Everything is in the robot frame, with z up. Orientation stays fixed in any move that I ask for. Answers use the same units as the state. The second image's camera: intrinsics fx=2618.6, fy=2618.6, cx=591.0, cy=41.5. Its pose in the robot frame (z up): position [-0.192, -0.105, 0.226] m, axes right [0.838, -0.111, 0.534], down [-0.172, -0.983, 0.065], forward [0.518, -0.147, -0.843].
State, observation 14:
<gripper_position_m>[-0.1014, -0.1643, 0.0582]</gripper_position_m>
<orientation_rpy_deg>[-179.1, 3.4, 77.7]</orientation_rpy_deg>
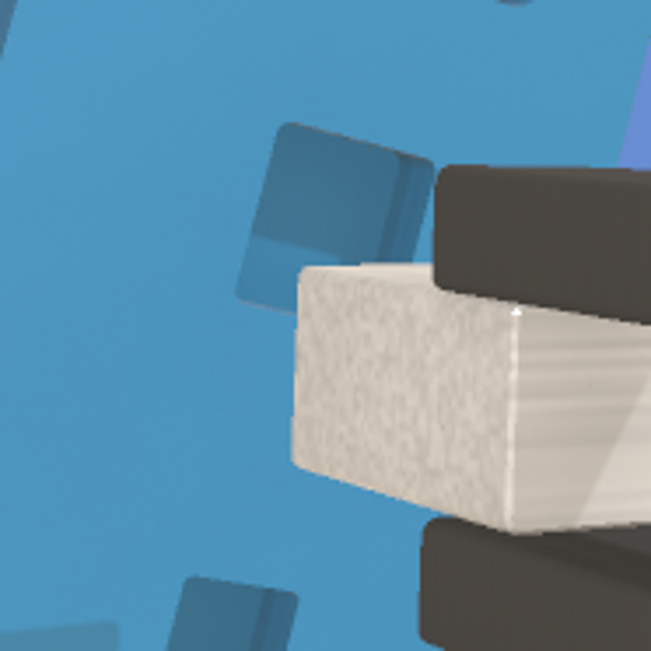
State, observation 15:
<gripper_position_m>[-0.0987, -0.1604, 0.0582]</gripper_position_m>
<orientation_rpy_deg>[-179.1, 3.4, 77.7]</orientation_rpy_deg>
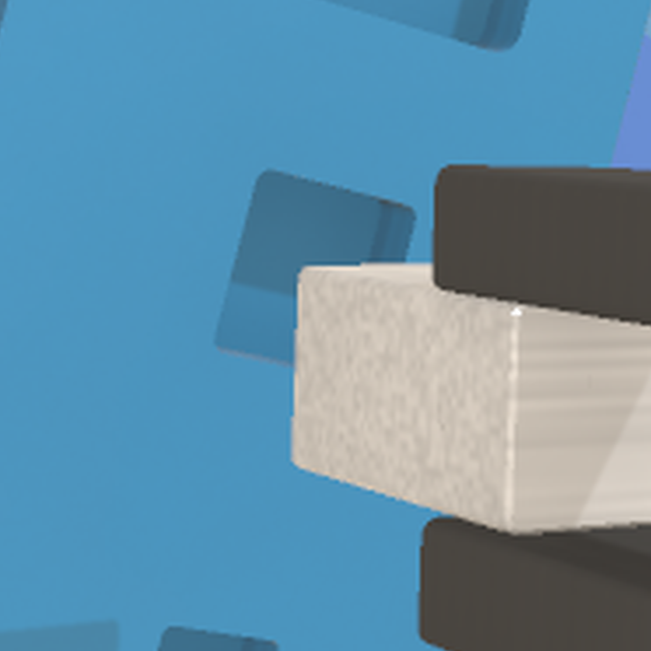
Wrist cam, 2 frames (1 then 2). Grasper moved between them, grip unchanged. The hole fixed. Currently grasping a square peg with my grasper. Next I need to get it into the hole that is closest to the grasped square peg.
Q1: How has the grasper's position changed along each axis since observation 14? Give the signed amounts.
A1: [0.0027, 0.0039, 0.0000]

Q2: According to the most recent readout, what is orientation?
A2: [-179.1, 3.4, 77.7]
